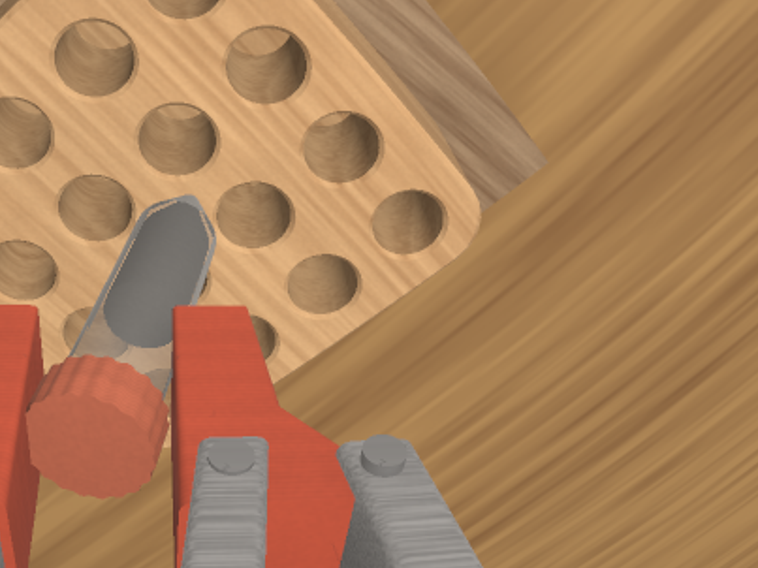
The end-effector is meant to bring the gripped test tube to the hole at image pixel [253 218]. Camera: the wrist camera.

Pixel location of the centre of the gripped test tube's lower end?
(189, 203)

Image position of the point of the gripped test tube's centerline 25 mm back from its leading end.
(155, 283)

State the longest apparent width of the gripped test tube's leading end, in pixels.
19 px

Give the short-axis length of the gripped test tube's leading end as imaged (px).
17 px

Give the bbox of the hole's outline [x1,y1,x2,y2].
[216, 185, 291, 250]

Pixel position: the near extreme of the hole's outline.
(253, 185)

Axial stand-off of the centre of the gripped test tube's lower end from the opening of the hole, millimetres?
15.1 mm

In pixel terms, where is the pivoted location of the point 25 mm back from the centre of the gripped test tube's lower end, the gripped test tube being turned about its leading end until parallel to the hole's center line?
(186, 288)

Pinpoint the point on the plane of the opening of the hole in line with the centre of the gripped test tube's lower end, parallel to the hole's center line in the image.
(190, 162)

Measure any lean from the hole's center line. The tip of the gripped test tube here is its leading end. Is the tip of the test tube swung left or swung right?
It's swung right.

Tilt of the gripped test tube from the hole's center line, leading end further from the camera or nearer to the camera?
Further

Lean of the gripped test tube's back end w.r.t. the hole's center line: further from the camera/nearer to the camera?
Nearer

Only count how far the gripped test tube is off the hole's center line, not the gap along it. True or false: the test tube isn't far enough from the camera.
True

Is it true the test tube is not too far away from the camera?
Yes
